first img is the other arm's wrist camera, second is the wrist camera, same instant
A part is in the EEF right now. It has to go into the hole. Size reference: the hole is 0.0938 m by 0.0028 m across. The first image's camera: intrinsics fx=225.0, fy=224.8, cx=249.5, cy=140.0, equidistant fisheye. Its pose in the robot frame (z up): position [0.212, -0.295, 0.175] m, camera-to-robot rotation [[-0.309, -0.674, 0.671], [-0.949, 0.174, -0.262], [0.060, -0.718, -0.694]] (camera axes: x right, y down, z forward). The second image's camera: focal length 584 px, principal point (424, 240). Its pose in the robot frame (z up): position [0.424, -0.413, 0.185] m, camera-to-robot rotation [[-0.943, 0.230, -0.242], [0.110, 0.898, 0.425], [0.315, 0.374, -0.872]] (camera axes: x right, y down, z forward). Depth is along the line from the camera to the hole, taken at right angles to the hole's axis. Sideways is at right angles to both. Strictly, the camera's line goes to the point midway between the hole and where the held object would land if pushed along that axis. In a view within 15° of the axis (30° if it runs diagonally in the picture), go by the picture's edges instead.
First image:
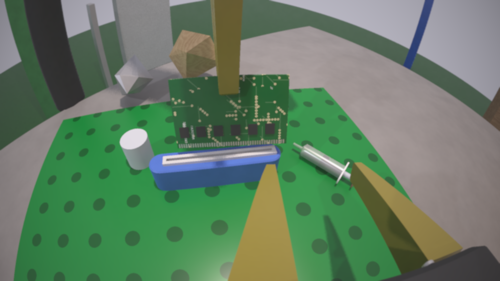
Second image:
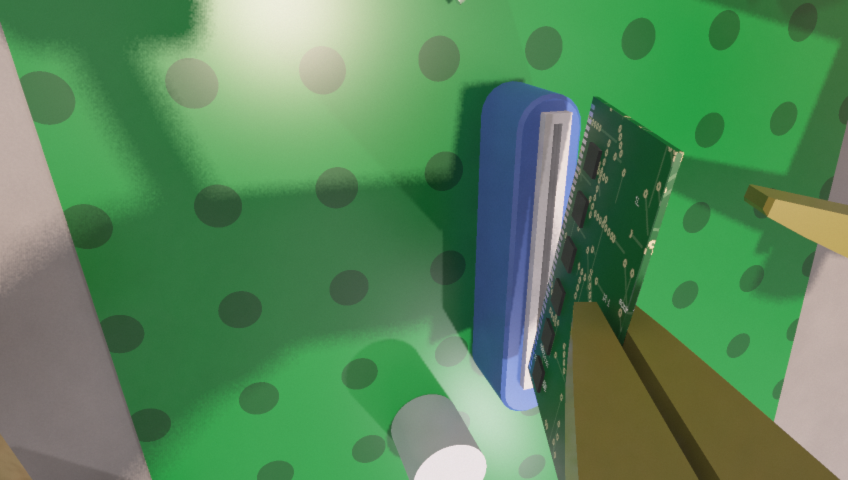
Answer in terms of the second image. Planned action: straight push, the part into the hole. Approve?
No. Tilt the part's back end 12° toward the top of the picture and 14° further from the camera, pivoting on its leading end. Twist it 7° anticlockwise, as seen from its back end. Shift the part 7.5 mm toward the bottom of the picture and 7.6 mm further from the camera. Then push it straight in.
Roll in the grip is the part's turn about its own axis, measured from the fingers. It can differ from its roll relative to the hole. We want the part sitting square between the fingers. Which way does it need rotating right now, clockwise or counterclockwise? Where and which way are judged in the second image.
It needs rotating counterclockwise, by 7°.
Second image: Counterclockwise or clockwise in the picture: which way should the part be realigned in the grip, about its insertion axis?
counterclockwise
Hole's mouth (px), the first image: (219, 154)
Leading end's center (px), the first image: (231, 145)
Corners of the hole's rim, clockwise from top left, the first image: (167, 158), (270, 148), (271, 150), (167, 161)
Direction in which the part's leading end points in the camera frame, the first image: [0.01, 0.90, 0.44]
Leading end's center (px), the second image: (559, 245)
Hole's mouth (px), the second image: (545, 264)
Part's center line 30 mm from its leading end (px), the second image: (583, 292)
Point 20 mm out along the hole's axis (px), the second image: (578, 291)
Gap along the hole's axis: 8.6 mm
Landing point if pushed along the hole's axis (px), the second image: (545, 235)
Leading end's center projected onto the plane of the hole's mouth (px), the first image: (231, 152)
